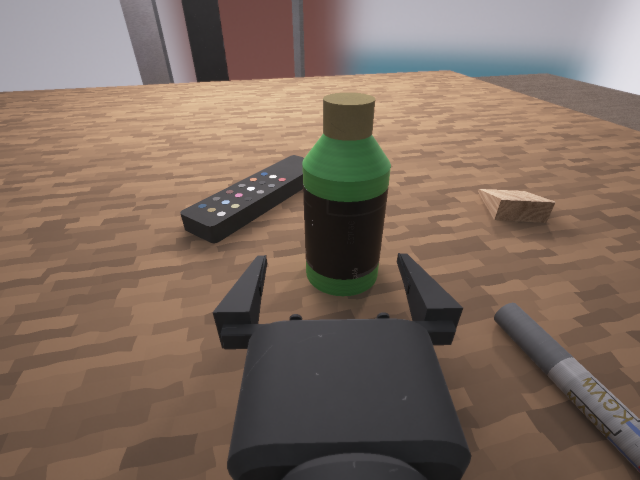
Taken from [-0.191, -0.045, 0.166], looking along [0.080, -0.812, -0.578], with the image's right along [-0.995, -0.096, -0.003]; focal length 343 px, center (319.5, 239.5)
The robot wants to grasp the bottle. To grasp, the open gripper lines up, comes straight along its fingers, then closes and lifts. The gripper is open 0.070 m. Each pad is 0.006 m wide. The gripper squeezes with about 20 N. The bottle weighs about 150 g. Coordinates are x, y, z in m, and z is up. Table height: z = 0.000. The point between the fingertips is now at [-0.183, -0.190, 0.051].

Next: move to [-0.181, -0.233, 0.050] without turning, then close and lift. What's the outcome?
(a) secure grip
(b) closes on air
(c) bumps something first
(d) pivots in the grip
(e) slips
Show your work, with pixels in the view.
Open fingertips: [279, 219] and [388, 217]
Their height above the table: 0.050 m
Way in: clear.
The fingers overlap it by 0.020 m from their tips.
Width at the pads: 0.050 m
Once gripped, the pads press on it about 20° from head-on.
Weight: about 150 g
Center of mass: [344, 211]
The pads can hold that.
Answer: a

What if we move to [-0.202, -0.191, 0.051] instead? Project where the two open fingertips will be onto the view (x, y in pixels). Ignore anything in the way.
[302, 259] and [432, 257]

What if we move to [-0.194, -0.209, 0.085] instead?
[289, 187] and [423, 185]
